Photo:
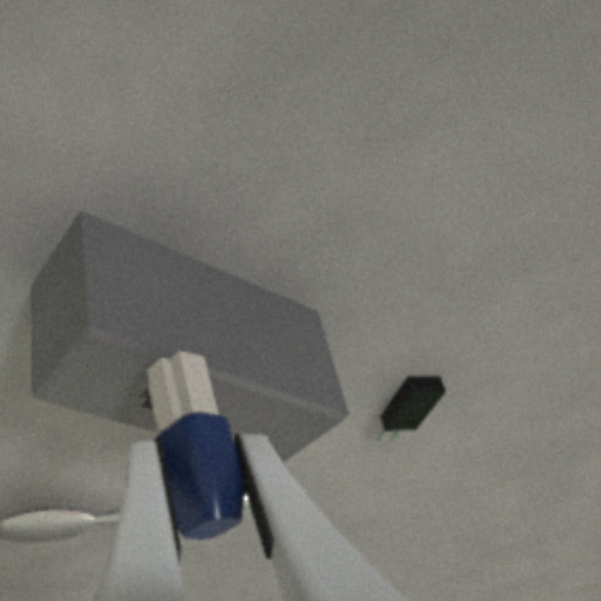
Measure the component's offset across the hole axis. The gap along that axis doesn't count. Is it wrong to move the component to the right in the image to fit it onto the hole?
Yes
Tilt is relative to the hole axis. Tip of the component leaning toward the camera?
Yes
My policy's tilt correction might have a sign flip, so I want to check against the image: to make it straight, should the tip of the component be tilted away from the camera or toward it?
The tip should be tilted away from the camera.
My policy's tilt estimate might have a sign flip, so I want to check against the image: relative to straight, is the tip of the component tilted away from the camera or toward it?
The tip is tilted toward the camera.
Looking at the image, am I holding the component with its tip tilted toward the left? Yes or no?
Yes
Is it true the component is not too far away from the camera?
Yes
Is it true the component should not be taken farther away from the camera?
No
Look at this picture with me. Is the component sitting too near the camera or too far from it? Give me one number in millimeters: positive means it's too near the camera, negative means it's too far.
+13.6 mm
